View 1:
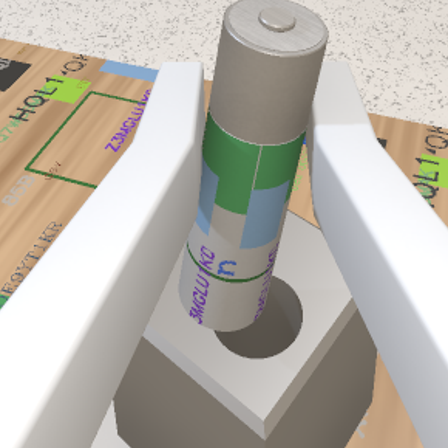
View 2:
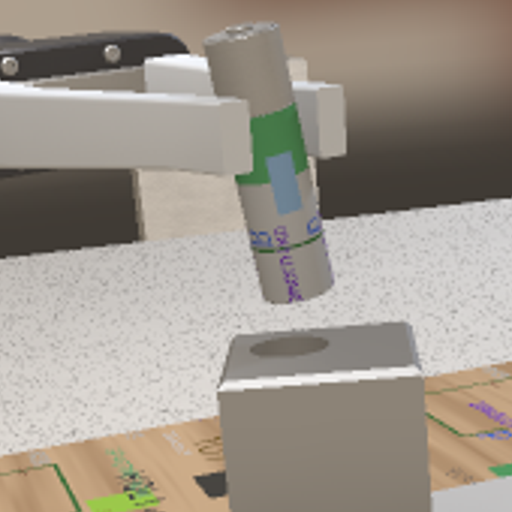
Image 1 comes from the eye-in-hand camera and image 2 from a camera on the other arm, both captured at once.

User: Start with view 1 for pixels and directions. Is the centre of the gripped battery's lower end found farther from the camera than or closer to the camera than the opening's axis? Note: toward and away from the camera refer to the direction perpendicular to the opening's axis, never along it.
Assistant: closer
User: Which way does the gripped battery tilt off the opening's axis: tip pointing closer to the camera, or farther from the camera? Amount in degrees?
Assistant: 0°
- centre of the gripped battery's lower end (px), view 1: [222, 290]
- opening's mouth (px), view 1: [257, 313]
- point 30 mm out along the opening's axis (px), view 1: [256, 211]
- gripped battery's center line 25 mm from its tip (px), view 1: [240, 199]
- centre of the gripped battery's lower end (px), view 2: [298, 291]
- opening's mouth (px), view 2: [289, 346]
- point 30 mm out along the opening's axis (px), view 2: [278, 226]
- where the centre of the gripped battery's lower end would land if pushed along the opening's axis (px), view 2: [303, 338]
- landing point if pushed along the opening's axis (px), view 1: [223, 330]
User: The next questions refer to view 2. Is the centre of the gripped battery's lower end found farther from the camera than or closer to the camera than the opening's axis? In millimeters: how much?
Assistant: 7.3 mm farther
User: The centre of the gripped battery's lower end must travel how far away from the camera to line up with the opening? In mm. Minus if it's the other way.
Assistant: -7.3
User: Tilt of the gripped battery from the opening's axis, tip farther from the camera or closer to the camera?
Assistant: farther
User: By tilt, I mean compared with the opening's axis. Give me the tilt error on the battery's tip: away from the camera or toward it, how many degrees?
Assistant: Away from the camera, 6°
